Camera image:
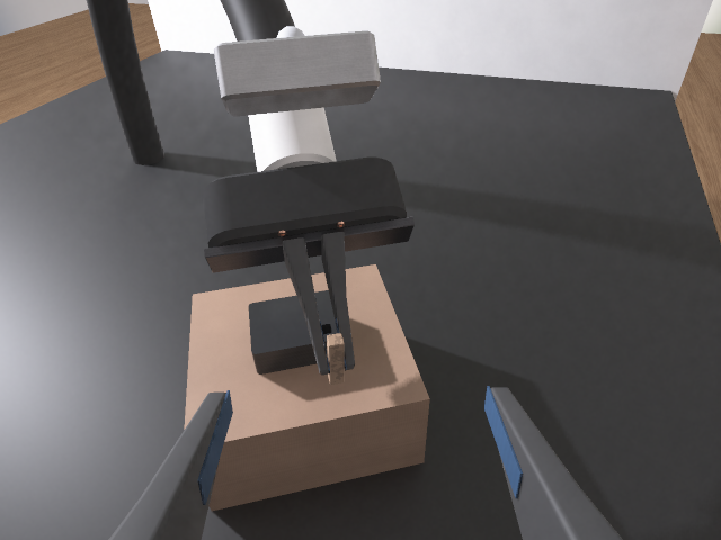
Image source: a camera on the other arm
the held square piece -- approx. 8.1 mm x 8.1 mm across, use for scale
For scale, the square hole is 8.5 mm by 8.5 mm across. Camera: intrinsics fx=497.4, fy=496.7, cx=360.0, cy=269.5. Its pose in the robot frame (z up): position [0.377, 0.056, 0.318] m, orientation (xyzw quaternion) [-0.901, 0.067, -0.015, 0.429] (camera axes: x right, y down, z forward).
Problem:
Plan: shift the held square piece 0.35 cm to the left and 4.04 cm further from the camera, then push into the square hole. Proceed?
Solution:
Not yet. Tilt the held square piece's upper end 3 degrees to the left and 3 degrees further from the camera, pivoting on its tip. Then make that move, and push it straight in.
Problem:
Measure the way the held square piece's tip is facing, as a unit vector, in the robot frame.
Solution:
[-0.05, 0.05, -1.00]
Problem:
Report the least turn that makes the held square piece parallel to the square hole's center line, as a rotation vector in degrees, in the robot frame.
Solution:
[-3, -3, 0]
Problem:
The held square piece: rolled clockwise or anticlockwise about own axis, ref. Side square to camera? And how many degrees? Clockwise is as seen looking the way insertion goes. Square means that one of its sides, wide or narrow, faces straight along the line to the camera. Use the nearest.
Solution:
Hard to tell from this view: probably between 5 degrees anticlockwise and 34 degrees anticlockwise. A closer look or another angle would help.
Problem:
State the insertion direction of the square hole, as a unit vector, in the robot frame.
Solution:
[0.00, 0.00, -1.00]
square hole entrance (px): (324, 329)
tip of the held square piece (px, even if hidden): (335, 378)
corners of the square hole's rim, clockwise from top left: (317, 325), (330, 323), (332, 332), (319, 335)
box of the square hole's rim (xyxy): [317, 323, 332, 335]
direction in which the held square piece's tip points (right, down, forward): [-0.02, 0.74, 0.67]
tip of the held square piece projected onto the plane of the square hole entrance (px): (335, 379)
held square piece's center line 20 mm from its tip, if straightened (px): (333, 355)
